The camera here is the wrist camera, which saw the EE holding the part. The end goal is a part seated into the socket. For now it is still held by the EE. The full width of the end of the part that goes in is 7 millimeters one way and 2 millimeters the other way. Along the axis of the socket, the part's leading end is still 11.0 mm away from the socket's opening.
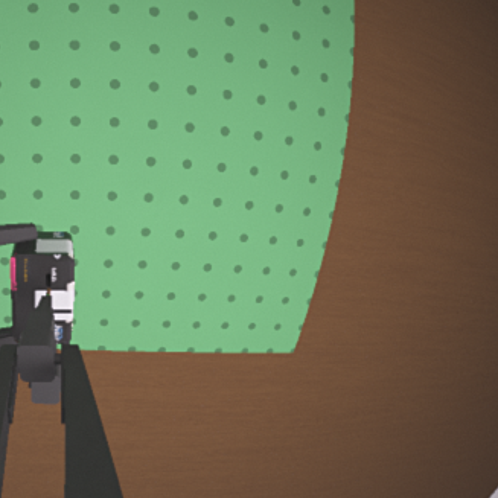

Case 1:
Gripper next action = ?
Tilt the part's rear end 4° to the right, pivoting on its leading end. Turn it 4° clockwise, as seen from its rear end. Shift the part 1.9 mm toward the viewer. Then push it straight in.

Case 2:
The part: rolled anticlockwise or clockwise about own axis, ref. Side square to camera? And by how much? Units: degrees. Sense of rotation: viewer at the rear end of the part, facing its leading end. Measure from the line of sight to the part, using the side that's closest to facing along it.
Unclear from this view: probably between 0° and 28° anticlockwise. I'd look again from closer, or from another side.

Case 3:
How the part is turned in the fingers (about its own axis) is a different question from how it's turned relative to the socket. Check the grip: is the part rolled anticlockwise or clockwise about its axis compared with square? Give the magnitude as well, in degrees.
Hard to tell from this view: somewhere between 7° clockwise and 21° anticlockwise. A closer look or another angle would help.
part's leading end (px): (49, 294)
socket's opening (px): (48, 280)
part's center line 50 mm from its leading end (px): (36, 360)
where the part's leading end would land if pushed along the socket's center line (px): (49, 283)
